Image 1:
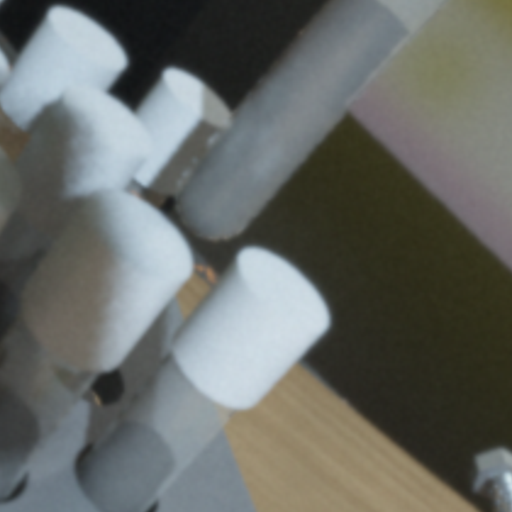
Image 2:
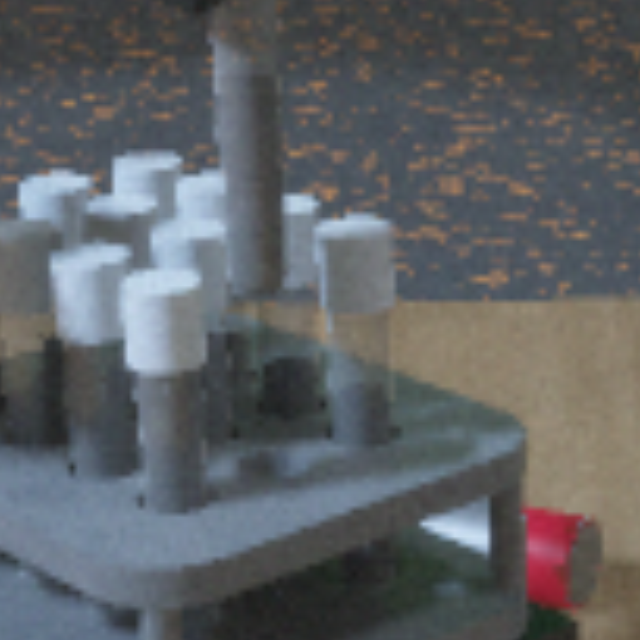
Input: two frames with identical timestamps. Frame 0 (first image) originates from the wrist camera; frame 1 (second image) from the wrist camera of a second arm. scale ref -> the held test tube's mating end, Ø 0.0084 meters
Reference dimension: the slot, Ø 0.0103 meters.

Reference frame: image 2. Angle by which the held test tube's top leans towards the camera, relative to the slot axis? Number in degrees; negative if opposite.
0

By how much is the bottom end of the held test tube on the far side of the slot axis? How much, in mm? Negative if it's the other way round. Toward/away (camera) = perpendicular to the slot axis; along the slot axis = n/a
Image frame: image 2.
0.4

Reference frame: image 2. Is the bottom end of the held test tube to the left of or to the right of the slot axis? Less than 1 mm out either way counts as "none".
none

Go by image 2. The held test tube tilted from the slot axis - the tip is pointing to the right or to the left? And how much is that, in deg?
0 deg
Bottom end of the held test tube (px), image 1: (193, 226)
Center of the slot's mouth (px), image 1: (86, 369)
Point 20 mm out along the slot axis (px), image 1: (180, 249)
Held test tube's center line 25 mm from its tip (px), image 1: (349, 43)
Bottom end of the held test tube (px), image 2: (260, 301)
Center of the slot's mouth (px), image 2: (272, 465)
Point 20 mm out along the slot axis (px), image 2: (264, 324)
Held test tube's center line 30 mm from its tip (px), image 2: (247, 77)
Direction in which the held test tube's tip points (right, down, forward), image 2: [0.01, 0.93, 0.36]
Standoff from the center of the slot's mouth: 23.1 mm
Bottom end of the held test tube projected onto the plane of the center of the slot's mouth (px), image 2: (269, 464)
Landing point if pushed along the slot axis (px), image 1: (82, 369)
